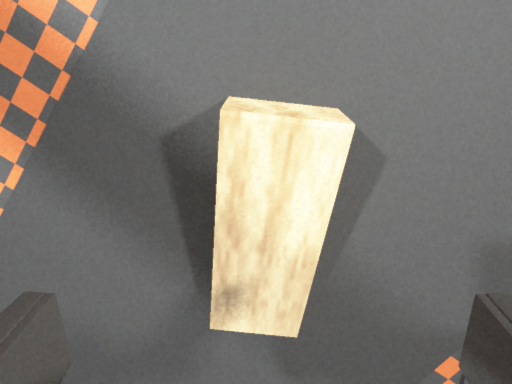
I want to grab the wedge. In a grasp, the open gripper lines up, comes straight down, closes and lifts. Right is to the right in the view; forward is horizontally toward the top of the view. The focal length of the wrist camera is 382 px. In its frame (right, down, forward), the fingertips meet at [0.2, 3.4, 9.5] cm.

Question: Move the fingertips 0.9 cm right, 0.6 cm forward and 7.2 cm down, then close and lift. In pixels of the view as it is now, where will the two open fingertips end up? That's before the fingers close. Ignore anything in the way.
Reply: [167, 198] and [405, 198]

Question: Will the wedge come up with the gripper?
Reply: Yes.

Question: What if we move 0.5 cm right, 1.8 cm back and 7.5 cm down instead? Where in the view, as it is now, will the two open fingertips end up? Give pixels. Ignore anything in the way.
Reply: [164, 245] and [385, 245]

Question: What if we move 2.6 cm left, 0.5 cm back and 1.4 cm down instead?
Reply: [2, 308] and [343, 309]
